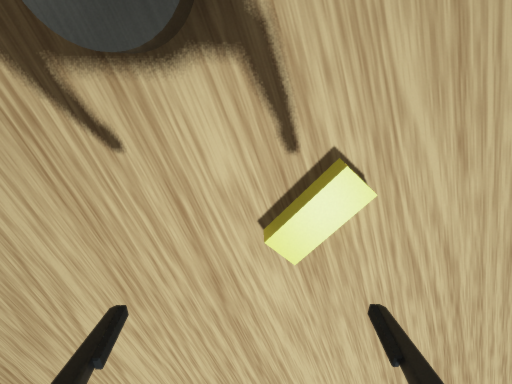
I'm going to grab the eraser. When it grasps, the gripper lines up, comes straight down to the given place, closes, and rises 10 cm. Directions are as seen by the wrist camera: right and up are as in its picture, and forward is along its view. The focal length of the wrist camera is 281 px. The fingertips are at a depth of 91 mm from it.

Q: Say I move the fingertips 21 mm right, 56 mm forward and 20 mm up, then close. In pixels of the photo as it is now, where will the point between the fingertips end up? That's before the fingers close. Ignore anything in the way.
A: [291, 226]

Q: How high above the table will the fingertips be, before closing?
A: 8 mm

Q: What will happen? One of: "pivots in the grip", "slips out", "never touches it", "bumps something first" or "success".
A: success
